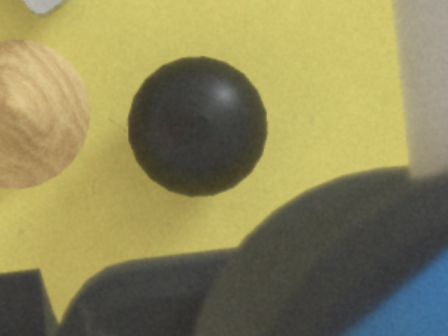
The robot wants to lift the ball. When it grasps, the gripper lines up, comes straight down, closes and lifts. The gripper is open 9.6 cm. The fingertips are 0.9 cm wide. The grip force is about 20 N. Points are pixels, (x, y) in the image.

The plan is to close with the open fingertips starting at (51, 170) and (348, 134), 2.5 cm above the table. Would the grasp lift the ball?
Yes.
